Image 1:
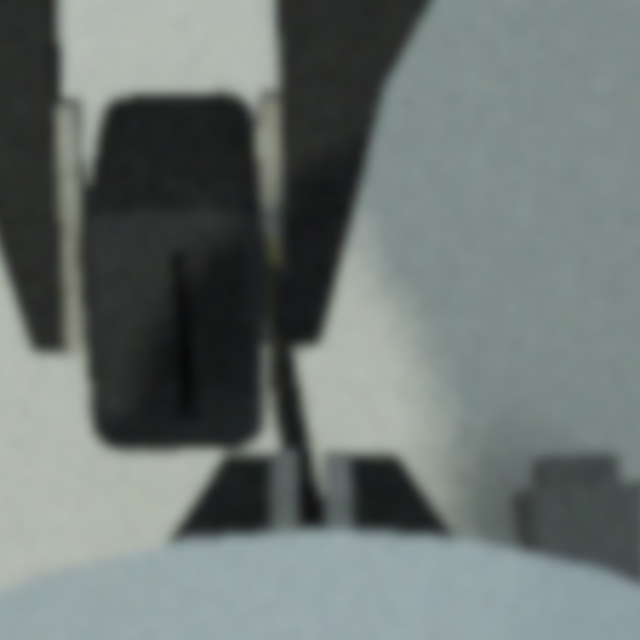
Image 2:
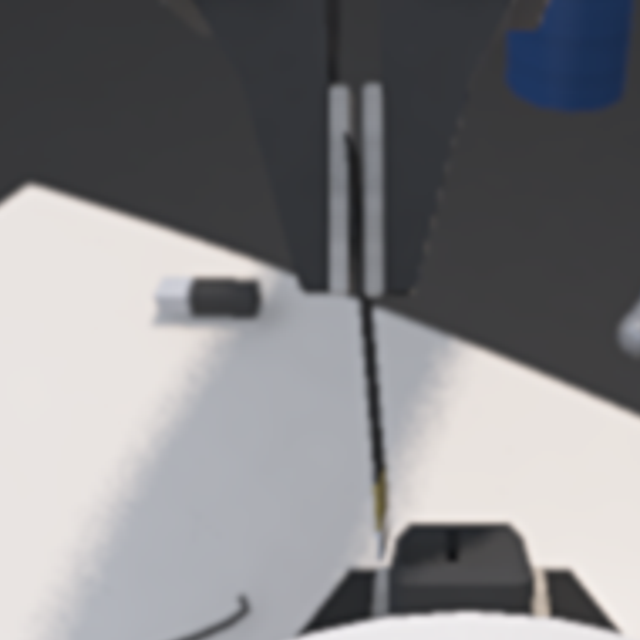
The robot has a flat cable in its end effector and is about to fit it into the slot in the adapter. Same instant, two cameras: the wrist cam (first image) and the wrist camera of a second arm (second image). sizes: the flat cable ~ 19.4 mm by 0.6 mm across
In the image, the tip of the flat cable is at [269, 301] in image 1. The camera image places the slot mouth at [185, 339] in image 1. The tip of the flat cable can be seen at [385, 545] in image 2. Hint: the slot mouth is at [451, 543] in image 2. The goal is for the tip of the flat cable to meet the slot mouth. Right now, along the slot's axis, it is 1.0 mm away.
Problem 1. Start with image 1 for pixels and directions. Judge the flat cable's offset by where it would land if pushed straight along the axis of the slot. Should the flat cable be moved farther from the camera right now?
Yes

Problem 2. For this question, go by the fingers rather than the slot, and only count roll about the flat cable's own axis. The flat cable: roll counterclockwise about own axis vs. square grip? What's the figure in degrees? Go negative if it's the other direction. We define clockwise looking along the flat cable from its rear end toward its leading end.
0

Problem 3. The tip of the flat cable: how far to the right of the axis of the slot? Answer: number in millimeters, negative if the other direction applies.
9.1

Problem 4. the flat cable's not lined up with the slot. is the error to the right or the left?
to the right

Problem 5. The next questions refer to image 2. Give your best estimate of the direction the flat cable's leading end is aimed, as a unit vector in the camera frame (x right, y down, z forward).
[0.09, 0.97, 0.23]

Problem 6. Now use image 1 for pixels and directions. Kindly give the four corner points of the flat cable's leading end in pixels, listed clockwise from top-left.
[265, 220], [270, 220], [273, 378], [268, 378]

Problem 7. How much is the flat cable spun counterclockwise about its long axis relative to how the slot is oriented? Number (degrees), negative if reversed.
0

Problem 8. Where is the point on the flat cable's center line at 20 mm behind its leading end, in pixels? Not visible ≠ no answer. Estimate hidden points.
[286, 400]

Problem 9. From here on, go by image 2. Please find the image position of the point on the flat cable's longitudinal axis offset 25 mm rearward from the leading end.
[371, 364]

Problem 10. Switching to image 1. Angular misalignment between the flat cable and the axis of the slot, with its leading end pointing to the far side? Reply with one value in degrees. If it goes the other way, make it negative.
-2

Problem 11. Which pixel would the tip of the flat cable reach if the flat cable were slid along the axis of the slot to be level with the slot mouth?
[269, 297]

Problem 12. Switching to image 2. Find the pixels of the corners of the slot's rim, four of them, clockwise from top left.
[446, 526], [457, 526], [458, 562], [445, 562]

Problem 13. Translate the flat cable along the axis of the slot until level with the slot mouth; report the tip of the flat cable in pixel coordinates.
[385, 552]

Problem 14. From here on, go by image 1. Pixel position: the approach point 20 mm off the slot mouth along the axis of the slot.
[181, 435]

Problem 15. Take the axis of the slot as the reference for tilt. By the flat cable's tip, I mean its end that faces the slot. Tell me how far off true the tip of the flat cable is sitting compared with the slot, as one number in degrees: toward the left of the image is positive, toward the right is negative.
3°

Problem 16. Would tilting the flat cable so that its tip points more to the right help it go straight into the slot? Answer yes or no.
yes

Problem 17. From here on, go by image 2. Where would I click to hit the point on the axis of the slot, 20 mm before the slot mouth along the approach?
[450, 403]

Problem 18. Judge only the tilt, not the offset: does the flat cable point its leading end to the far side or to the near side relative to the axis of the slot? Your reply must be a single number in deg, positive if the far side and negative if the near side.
-2

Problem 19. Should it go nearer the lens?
No

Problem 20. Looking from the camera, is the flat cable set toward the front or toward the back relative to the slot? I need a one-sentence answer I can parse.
It is set toward the front.
